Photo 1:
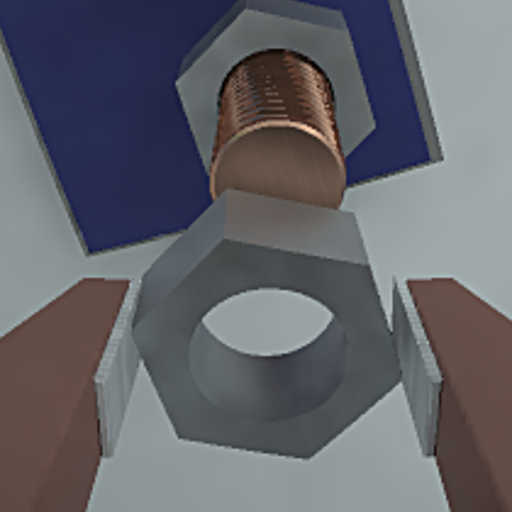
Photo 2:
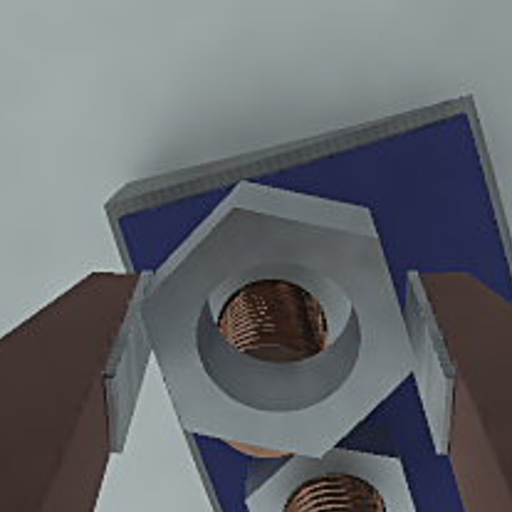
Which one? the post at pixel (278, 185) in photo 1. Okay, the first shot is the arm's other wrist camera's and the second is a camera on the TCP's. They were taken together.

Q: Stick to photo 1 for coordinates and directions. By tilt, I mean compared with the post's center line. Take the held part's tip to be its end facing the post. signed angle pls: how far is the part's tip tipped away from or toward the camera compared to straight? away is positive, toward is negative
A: +2°
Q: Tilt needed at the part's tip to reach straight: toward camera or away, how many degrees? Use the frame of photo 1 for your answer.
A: Toward, 2°
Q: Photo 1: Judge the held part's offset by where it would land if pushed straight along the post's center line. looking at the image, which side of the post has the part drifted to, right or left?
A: left
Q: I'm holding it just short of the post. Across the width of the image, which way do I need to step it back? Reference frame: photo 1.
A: To the right.
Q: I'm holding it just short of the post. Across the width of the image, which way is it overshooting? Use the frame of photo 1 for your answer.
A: To the left.
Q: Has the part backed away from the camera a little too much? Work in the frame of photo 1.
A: Yes
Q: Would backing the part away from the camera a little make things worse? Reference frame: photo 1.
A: Yes
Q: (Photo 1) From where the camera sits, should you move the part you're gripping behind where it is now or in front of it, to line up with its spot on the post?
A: In front
